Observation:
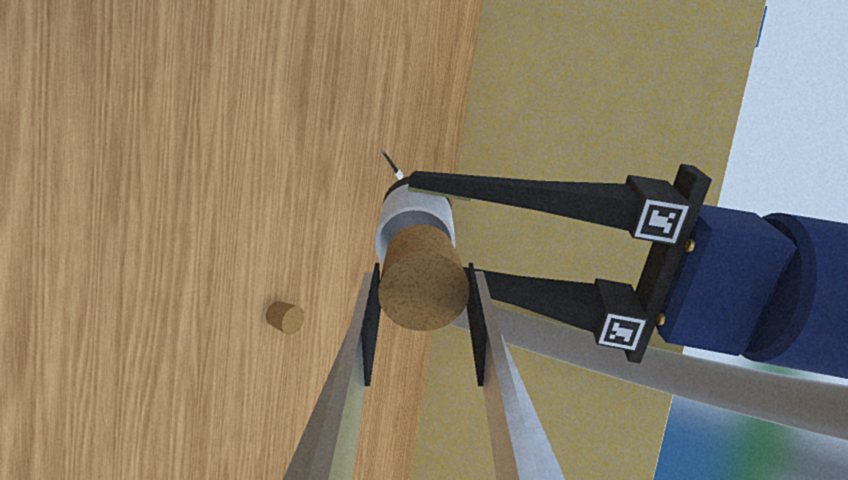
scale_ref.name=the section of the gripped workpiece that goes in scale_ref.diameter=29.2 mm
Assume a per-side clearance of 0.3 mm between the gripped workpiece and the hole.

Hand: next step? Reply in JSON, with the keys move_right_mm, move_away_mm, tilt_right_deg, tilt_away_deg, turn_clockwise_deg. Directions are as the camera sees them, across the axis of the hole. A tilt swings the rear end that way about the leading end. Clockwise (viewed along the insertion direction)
{"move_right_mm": -2.2, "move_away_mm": -0.2, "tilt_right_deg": -3, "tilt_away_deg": -1, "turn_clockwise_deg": 0}

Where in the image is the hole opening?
[415, 244]

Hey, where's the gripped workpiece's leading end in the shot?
[420, 255]

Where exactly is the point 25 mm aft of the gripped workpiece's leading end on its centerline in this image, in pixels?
[423, 289]

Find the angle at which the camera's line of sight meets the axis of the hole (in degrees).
26 degrees

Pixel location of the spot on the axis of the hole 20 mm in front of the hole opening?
[414, 267]

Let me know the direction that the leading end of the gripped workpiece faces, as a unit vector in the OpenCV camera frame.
[-0.05, -0.43, 0.90]

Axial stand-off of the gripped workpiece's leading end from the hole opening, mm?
9.5 mm

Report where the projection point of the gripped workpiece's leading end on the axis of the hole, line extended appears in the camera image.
[414, 254]

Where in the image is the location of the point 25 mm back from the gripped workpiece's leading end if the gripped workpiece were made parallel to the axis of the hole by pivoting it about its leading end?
[419, 288]

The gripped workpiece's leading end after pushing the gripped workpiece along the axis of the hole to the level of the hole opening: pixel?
[420, 244]
